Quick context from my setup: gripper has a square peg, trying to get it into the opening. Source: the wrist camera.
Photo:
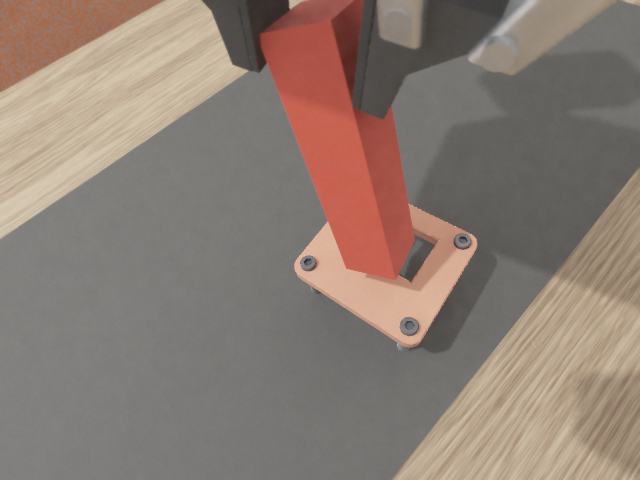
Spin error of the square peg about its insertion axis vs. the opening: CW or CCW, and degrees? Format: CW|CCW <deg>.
CCW 10

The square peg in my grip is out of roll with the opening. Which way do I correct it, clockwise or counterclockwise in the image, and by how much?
Clockwise, by 10°.

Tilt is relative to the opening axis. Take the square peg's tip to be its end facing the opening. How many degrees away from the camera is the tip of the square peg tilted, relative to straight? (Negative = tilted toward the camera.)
-13°

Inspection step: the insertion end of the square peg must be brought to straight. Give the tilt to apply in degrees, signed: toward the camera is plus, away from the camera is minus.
-13°

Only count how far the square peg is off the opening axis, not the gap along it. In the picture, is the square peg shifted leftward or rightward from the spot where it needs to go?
It's shifted leftward.

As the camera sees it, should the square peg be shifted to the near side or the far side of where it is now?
the far side

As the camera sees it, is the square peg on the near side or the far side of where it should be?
the near side

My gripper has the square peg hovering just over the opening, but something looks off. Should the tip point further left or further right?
Further left.

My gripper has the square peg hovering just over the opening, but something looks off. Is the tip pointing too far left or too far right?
Too far right.
